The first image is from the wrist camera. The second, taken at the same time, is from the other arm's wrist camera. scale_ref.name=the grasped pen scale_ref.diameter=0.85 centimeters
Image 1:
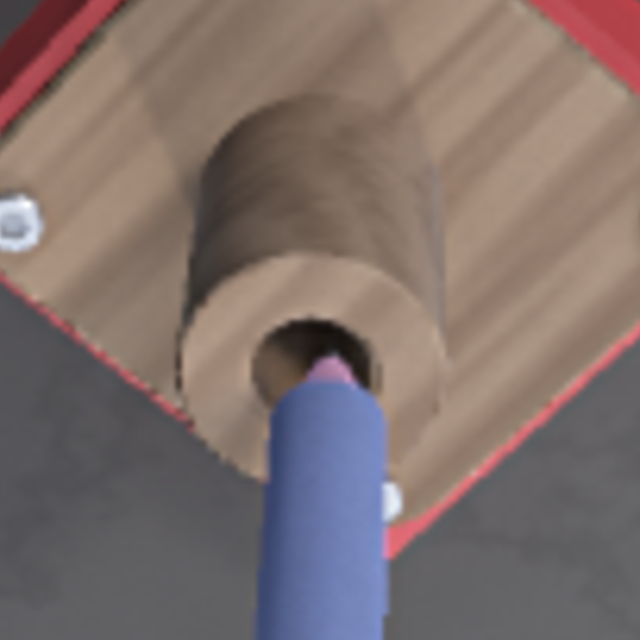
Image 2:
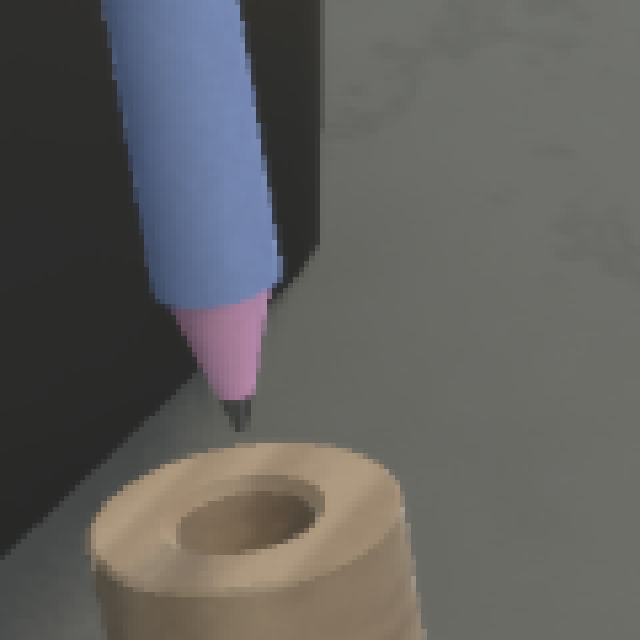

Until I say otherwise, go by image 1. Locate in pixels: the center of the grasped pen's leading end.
(330, 354)
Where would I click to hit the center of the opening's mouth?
(310, 376)
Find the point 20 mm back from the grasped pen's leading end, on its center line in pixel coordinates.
(324, 494)
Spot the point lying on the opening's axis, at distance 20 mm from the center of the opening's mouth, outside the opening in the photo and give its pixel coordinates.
(303, 514)
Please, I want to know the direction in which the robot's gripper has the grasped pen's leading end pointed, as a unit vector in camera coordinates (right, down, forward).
[0.10, -0.52, 0.85]
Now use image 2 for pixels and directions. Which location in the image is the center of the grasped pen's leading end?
(241, 428)
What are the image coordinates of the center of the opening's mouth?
(242, 514)
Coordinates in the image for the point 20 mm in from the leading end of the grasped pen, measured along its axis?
(196, 158)
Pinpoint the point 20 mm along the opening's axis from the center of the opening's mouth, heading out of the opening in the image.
(197, 244)
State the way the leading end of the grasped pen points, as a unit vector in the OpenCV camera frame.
[0.21, 0.86, 0.46]
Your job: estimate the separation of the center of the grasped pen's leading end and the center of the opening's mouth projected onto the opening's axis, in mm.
4.0
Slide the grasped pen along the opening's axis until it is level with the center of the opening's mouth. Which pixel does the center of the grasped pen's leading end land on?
(250, 481)
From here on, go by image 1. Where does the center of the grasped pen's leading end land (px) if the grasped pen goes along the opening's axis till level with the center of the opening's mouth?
(331, 328)
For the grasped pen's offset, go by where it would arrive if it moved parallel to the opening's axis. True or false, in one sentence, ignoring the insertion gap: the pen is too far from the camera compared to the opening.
False, it is not too far from the camera.
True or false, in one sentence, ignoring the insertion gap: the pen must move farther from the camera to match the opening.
True, it must move farther from the camera.
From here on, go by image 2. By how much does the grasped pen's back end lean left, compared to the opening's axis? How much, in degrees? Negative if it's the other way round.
0.0
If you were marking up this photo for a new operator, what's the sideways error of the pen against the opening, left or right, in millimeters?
Right, 0.8 mm
